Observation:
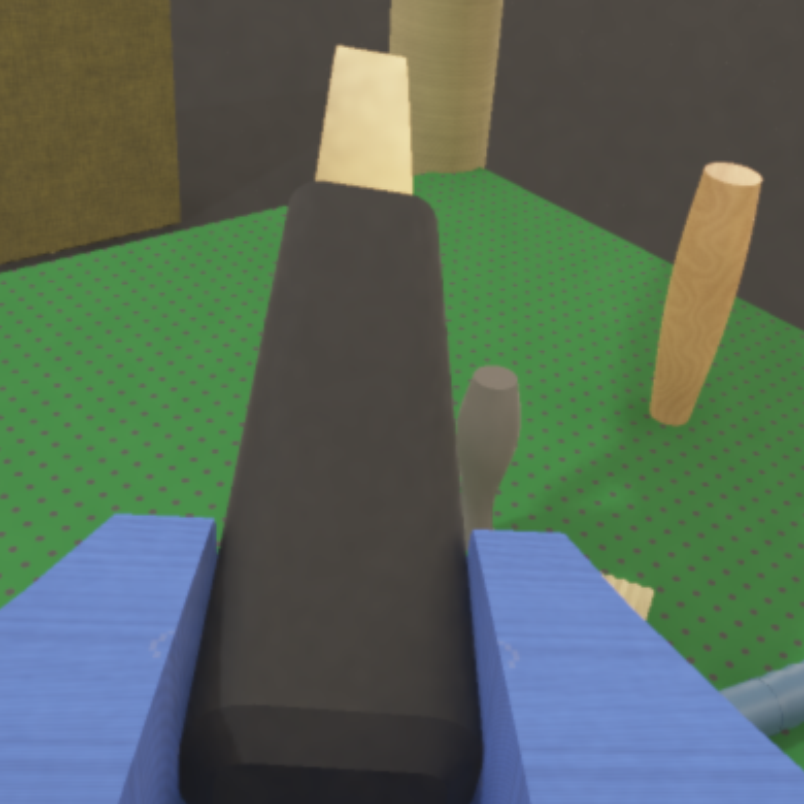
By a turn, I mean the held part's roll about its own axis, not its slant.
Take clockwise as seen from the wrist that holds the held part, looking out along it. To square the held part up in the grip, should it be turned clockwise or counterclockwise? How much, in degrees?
4° counterclockwise

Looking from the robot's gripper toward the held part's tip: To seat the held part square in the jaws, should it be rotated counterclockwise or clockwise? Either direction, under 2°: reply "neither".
Counterclockwise

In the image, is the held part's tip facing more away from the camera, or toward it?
Away
